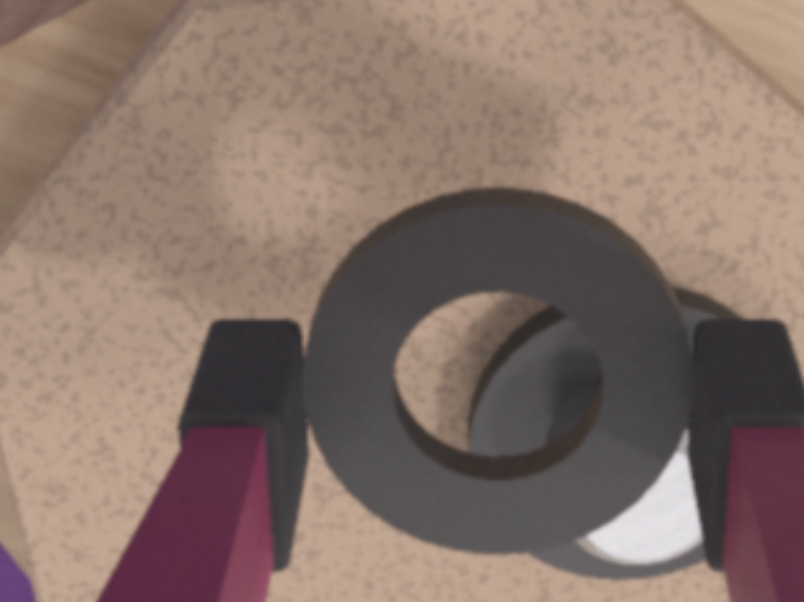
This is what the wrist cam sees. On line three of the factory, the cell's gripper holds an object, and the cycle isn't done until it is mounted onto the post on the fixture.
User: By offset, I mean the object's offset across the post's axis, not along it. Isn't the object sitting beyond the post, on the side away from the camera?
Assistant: No
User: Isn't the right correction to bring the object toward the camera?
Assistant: No
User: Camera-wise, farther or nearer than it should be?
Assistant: Nearer
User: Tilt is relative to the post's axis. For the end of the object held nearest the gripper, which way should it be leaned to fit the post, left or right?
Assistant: right
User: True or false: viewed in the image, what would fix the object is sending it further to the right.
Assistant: True
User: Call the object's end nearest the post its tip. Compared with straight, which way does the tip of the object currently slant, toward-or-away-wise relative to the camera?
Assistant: Away from the camera
